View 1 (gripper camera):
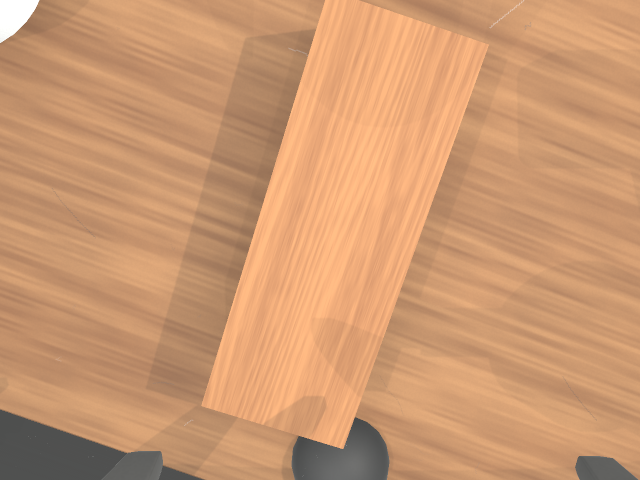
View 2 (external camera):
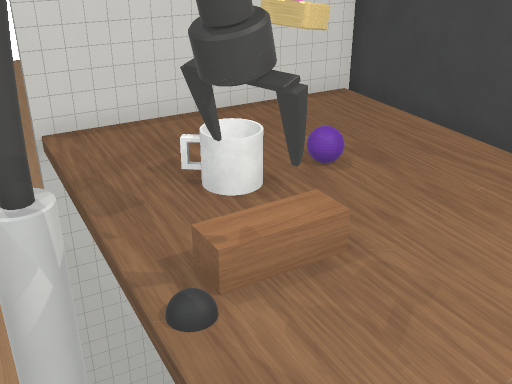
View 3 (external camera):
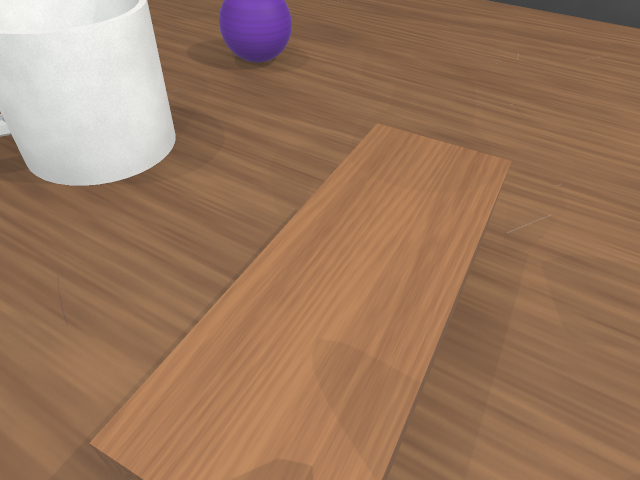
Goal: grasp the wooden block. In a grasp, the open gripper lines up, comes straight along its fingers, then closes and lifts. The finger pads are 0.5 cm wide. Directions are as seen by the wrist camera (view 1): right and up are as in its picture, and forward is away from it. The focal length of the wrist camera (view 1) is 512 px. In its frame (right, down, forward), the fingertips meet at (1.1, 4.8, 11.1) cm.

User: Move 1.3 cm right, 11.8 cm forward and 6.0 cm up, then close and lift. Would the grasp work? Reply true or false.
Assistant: false

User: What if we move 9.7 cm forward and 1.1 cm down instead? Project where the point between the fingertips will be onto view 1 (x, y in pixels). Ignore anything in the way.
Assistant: (346, 384)

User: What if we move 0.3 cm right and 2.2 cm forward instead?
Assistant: (370, 424)

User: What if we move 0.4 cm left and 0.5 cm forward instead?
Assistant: (349, 450)
